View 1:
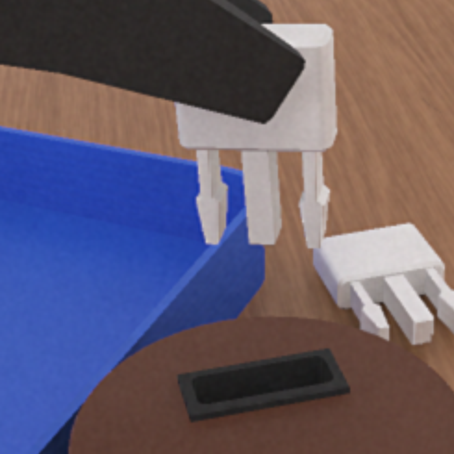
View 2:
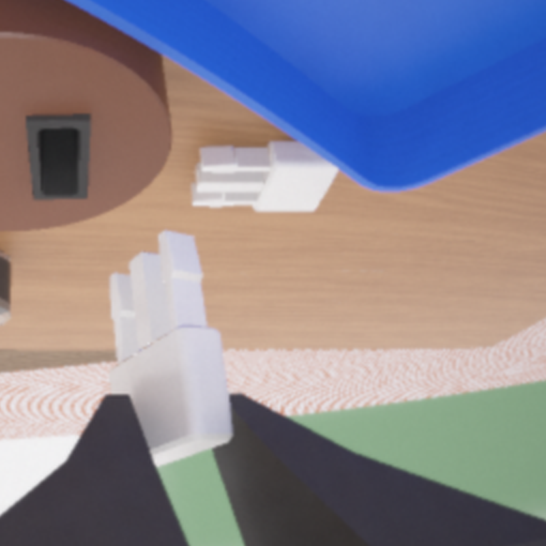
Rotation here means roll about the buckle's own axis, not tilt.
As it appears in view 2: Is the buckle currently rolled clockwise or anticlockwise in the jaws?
clockwise
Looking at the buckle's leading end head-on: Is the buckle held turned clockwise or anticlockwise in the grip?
anticlockwise
